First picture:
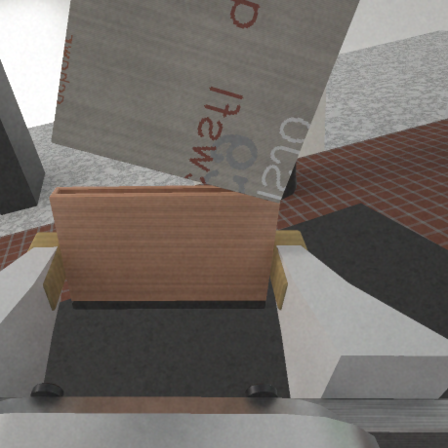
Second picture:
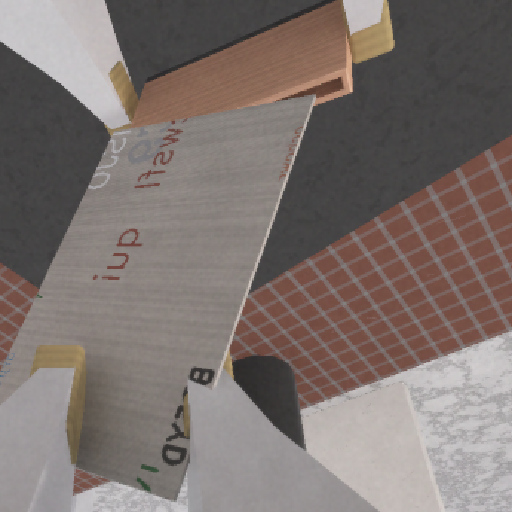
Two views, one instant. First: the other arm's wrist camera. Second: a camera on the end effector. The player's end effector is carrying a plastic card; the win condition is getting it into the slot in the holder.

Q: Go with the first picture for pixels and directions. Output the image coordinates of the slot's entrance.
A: (164, 189)

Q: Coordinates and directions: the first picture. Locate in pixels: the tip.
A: (168, 173)

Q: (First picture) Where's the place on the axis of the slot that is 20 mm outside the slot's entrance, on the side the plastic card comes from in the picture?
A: (161, 111)

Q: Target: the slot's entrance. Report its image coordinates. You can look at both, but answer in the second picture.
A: (225, 125)

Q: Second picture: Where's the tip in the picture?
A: (202, 116)

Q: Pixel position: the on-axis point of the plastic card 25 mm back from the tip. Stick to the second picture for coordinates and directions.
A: (166, 202)

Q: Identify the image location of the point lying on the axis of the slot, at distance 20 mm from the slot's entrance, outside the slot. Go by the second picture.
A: (216, 175)

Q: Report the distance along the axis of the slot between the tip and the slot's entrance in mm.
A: 7.8 mm

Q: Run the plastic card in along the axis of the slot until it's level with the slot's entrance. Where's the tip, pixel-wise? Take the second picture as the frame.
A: (207, 97)

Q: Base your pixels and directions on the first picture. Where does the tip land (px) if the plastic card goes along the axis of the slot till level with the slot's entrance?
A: (169, 204)

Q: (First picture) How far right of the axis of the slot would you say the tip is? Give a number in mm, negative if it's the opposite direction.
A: +1.1

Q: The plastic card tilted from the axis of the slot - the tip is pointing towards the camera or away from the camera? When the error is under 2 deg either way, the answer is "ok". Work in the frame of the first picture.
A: Towards

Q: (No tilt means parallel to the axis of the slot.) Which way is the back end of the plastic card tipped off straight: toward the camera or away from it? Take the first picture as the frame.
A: The back end is tipped away from the camera.

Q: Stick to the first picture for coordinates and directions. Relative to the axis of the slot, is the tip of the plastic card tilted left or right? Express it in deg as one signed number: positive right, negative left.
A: -16

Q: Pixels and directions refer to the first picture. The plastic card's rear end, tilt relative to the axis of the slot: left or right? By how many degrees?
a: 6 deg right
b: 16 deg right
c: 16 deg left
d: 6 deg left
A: b

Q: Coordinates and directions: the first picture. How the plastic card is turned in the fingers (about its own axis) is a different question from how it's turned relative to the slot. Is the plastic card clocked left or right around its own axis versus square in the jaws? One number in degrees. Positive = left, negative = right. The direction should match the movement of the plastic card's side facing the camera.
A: -31

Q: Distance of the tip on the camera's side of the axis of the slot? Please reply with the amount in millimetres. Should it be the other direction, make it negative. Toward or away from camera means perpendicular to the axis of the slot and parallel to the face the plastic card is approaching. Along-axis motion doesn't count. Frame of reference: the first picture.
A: +8.6

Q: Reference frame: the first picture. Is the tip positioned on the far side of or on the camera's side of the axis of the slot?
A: Camera's side

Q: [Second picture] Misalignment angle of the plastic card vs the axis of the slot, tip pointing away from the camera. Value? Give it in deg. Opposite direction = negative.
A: -16
